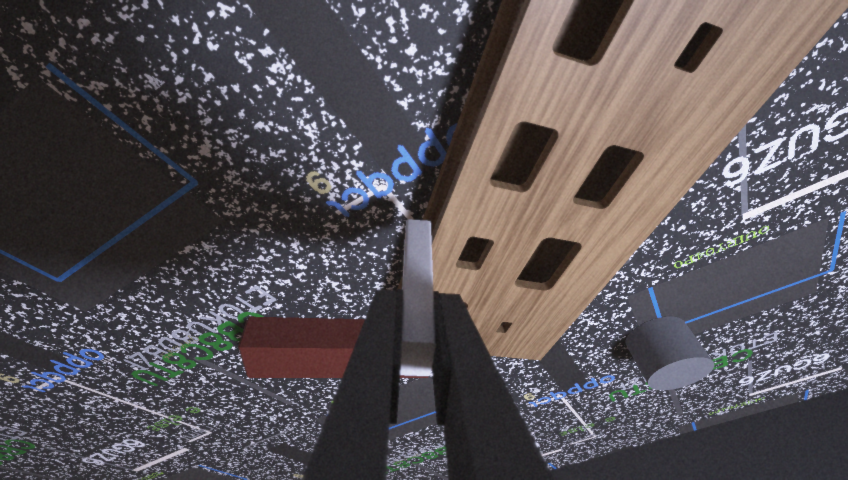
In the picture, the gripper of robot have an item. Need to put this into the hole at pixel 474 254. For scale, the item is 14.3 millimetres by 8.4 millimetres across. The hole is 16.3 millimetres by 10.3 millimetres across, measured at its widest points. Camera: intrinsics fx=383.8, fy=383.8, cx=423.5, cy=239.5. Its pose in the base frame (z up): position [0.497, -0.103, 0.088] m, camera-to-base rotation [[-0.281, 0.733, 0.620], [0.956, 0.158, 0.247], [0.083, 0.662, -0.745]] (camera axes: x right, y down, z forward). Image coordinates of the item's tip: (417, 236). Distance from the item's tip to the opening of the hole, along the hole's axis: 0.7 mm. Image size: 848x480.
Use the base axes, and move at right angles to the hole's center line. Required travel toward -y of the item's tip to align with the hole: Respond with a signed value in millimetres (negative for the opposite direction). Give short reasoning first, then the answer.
Move to the right ≈ 19.2 mm, along [-0.45, 0.90, 0.00]
Move away from the viewer ≈ 14.4 mm, along [0.90, 0.45, 0.00]
y: 19.2 × 0.9 + 14.4 × 0.45 = 23.8 mm
=> -23.8
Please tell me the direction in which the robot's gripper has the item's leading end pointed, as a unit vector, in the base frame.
[0.03, 0.08, -1.00]
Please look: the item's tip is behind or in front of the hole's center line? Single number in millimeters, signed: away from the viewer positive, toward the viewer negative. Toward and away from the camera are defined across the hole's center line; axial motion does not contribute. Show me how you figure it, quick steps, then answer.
Leading end at (417, 236), hole at (474, 254)
Gap along the axis ≈ 0.7 mm
Pushed straight in, it lands at (416, 235)
Its miss has a component of 29.1 px toward the viewer
Scale that way ≈ 2.02 px/mm
Offset = 29.1 / 2.02 = 14.4 mm
=> -14.4
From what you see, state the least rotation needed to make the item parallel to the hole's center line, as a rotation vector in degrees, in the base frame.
[-5, 1, 0]
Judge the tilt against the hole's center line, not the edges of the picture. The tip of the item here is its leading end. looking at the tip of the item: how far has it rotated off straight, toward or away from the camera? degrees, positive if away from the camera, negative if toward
+3°
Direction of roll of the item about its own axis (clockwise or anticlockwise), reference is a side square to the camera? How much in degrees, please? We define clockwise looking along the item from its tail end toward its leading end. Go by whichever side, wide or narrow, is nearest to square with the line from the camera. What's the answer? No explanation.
clockwise, 4°
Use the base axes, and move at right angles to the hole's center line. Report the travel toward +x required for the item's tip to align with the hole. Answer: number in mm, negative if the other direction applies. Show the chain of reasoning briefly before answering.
Move to the right ≈ 19.2 mm, along [-0.45, 0.90, 0.00]
Move away from the viewer ≈ 14.4 mm, along [0.90, 0.45, 0.00]
x: 19.2 × -0.45 + 14.4 × 0.9 = 4.3 mm
=> +4.3
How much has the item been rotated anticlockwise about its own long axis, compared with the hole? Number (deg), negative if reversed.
+11
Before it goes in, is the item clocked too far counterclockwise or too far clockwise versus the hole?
counterclockwise
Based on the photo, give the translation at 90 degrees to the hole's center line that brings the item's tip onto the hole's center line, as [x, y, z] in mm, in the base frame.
[4.3, 23.6, 0.0]
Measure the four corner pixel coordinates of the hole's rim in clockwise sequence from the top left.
(469, 235), (495, 240), (479, 270), (454, 267)
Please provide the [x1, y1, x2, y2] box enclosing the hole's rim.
[454, 235, 495, 270]
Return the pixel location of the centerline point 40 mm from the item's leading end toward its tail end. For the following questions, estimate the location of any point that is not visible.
(416, 329)
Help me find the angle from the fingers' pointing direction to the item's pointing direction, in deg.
20°
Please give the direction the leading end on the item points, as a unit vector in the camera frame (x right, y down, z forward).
[-0.01, -0.63, 0.78]
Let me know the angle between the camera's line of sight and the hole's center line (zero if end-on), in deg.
45°
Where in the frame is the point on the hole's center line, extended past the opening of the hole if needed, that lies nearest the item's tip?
(474, 255)
